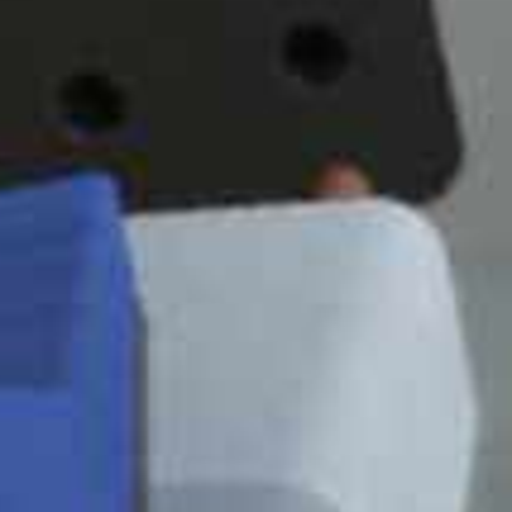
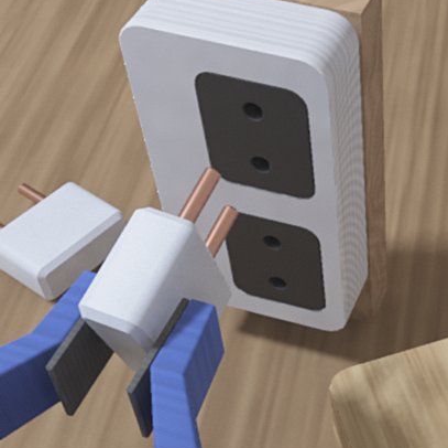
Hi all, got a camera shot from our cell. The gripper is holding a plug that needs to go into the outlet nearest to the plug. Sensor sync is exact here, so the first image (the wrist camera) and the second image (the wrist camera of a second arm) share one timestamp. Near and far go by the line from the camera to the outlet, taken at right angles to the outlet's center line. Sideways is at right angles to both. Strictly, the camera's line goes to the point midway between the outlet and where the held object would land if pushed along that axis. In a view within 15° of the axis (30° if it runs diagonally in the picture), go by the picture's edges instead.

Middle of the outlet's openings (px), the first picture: (201, 81)
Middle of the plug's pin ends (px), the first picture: (207, 202)
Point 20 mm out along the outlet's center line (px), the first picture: (210, 196)
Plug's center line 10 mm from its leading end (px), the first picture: (168, 269)
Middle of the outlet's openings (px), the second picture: (256, 139)
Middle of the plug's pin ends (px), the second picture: (223, 190)
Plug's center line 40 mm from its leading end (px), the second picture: (147, 325)
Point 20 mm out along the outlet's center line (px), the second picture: (225, 187)
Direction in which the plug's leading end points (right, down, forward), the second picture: [0.35, -0.84, 0.42]
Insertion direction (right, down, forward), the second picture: [0.26, -0.71, 0.66]
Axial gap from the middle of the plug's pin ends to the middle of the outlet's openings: 21.1 mm
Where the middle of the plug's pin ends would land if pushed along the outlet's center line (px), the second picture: (256, 139)
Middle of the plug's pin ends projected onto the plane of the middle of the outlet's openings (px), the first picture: (198, 80)
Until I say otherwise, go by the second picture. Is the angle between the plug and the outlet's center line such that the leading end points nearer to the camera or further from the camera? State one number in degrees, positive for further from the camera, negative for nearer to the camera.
-16
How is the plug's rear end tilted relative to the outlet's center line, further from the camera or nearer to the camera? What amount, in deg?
Further, 16 degrees
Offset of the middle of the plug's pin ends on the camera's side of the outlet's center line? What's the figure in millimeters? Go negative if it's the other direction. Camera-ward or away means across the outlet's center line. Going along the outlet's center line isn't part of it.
-0.2
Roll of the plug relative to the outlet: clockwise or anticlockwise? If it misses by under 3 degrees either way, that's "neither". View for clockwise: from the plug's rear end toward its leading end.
neither
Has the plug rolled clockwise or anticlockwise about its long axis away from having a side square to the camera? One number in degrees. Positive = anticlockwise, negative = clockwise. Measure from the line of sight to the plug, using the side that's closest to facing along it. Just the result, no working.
+27
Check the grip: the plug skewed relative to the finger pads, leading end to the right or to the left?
Right
